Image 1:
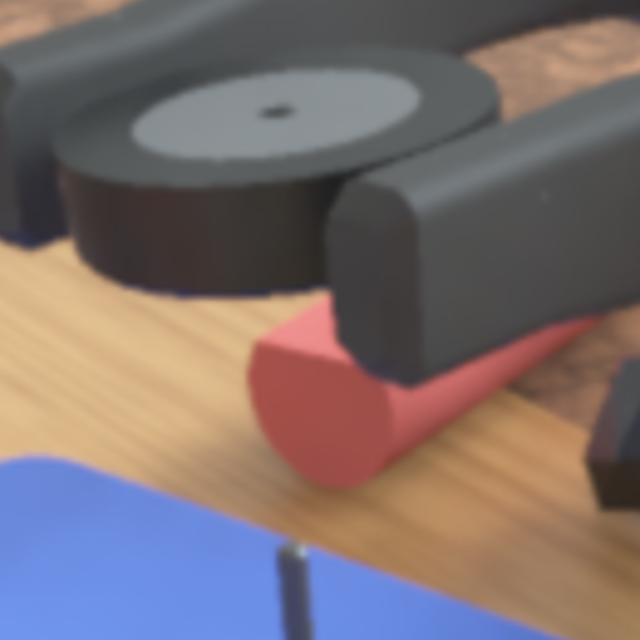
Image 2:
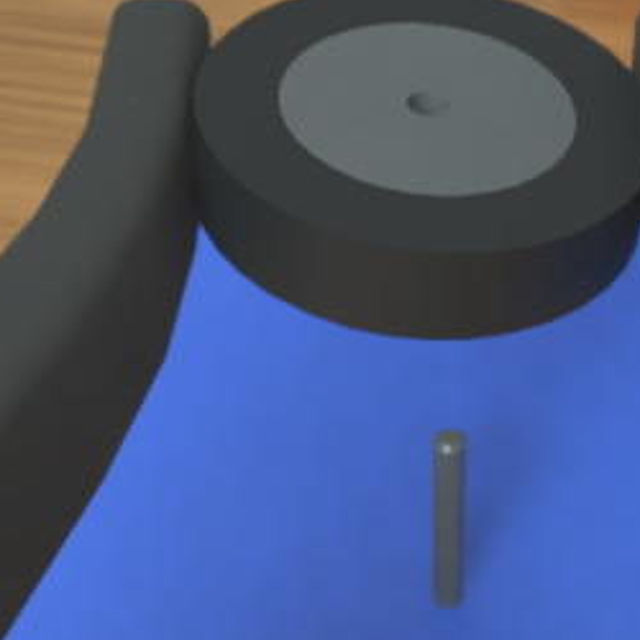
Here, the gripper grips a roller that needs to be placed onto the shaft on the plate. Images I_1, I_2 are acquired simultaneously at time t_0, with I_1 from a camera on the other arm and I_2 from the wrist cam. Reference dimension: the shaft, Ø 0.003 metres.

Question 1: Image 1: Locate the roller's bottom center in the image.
(295, 226)

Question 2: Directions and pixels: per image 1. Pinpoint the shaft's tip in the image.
(291, 545)

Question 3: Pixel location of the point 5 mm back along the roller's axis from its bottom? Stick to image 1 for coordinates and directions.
(284, 164)

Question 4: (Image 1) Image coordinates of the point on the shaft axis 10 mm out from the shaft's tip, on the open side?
(282, 439)

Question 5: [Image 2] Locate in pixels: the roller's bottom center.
(416, 194)

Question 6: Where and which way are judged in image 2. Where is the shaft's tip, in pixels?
(449, 436)

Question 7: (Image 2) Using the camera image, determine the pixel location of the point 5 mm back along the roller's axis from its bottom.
(422, 145)

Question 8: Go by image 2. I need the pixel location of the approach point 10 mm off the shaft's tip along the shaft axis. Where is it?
(450, 357)

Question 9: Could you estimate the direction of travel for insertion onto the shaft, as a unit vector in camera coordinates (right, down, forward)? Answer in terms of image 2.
[0.00, 0.80, 0.60]

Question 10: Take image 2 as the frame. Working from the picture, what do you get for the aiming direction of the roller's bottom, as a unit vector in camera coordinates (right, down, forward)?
[-0.10, 0.81, 0.57]

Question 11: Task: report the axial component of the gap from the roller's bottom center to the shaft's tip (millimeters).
29.0 mm

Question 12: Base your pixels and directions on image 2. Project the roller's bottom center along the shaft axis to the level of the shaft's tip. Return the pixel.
(417, 442)

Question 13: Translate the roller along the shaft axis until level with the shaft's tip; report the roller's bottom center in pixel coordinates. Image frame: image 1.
(320, 552)

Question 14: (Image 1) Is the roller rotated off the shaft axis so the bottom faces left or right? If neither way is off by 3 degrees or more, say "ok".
Right

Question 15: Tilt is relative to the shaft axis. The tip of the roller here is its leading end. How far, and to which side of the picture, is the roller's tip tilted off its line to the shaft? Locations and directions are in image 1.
5° to the right

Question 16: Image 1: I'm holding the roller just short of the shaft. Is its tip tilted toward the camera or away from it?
Toward the camera.

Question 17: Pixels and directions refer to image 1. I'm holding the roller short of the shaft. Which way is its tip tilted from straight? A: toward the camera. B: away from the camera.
A

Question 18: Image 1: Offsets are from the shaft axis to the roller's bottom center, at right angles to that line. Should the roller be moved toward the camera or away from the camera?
away from the camera

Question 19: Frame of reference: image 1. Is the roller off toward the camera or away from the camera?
toward the camera

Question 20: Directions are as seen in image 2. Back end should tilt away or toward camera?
toward

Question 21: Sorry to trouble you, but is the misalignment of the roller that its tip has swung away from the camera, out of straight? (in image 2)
No
